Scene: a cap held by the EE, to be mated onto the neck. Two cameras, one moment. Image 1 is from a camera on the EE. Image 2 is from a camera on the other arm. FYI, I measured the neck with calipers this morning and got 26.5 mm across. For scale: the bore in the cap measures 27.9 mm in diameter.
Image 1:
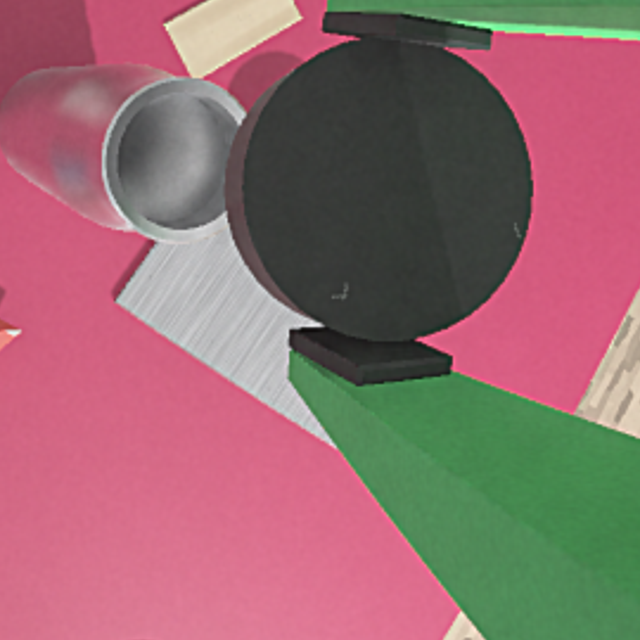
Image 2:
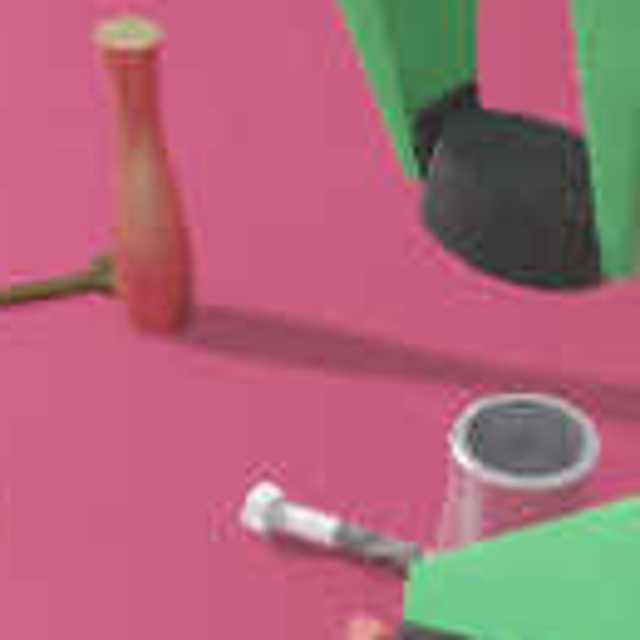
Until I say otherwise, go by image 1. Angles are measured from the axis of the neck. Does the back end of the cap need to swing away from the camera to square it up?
Yes
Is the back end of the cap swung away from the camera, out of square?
No
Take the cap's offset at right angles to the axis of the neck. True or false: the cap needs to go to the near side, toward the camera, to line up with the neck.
True
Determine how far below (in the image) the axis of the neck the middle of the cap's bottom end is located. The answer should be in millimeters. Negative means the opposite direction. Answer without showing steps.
-2
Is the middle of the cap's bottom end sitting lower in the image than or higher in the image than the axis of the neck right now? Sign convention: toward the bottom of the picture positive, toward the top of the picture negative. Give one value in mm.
-2
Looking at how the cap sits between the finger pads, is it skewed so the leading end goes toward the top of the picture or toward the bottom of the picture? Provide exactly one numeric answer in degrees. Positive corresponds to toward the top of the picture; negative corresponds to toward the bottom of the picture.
-9.7
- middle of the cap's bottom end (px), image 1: [360, 190]
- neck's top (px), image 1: [183, 161]
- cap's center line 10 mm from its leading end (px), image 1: [386, 188]
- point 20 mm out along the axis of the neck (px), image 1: [228, 172]
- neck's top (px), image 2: [526, 437]
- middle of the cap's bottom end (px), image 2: [518, 235]
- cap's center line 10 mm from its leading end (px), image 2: [537, 179]
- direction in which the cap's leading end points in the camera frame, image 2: [-0.33, 0.74, 0.59]
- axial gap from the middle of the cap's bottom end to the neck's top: 45 mm
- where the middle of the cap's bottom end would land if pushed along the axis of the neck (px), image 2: [502, 456]
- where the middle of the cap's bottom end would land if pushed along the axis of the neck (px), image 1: [223, 160]
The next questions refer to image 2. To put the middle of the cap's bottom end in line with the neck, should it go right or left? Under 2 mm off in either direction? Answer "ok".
right
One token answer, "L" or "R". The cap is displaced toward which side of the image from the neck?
L
